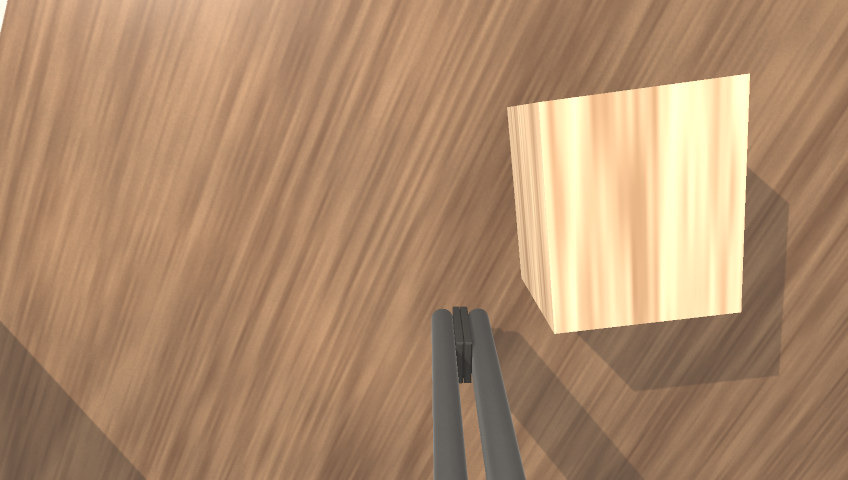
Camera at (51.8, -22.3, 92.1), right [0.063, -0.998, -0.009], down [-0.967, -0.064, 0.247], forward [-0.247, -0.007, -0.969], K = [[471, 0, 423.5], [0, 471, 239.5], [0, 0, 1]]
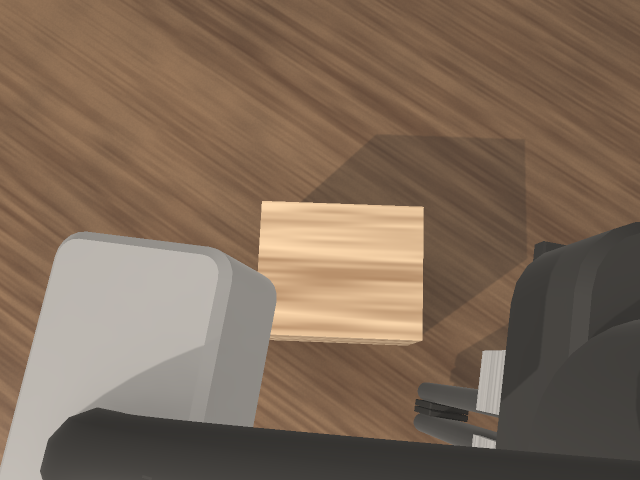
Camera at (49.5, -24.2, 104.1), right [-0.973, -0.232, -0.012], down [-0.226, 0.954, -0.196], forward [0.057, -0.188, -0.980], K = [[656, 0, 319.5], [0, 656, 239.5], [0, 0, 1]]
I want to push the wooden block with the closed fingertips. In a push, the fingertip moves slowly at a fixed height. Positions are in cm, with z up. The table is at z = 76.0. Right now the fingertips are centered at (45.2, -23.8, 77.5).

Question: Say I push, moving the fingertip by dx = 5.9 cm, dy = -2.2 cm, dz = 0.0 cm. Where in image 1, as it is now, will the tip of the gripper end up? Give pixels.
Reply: (545, 151)

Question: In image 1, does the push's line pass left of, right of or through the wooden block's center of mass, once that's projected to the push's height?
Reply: Left of it

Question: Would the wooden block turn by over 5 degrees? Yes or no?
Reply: Yes
